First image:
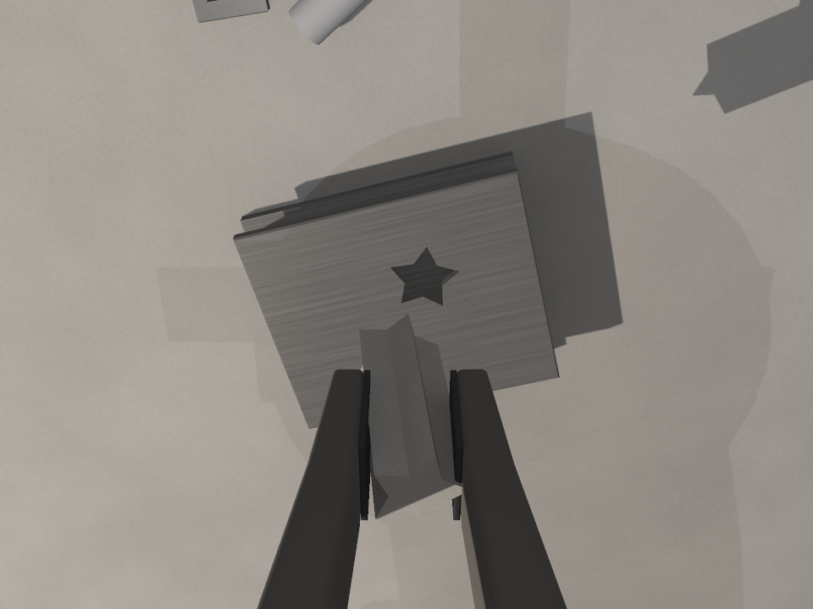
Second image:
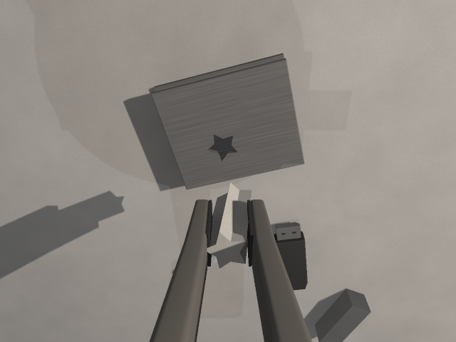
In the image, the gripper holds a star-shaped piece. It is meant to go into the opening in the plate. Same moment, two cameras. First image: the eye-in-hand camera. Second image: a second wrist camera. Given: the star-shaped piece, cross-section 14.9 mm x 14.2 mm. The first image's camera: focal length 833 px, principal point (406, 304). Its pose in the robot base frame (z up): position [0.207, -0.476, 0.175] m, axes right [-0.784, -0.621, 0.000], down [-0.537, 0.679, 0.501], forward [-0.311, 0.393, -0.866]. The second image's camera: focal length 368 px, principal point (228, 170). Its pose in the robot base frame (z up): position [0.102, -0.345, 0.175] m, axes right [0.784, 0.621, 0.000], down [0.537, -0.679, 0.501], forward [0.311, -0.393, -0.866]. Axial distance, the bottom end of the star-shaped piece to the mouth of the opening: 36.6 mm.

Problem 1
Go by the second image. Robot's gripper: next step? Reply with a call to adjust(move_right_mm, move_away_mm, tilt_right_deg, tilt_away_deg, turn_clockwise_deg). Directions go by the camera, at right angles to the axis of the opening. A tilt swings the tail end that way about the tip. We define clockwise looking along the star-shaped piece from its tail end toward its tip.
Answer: adjust(-6.0, -5.7, 6, 5, -14)
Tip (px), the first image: (394, 347)
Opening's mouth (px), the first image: (424, 279)
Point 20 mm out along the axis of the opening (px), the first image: (425, 326)
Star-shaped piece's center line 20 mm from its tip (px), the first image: (406, 423)
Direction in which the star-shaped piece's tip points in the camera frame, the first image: [-0.11, -0.57, 0.82]
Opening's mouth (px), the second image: (222, 146)
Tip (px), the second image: (236, 198)
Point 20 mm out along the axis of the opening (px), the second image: (222, 166)
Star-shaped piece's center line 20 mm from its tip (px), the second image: (231, 225)
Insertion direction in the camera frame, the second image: [0.00, -0.50, 0.87]
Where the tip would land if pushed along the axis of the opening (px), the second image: (234, 157)
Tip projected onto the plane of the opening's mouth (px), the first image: (396, 256)
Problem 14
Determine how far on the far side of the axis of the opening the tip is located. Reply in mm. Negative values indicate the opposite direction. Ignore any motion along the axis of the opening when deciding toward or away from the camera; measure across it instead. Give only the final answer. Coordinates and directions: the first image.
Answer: -5.8
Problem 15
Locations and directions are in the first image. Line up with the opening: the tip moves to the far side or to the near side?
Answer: Far side
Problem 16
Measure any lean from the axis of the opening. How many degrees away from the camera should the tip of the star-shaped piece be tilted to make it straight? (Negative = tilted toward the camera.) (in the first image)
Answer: 4.8°
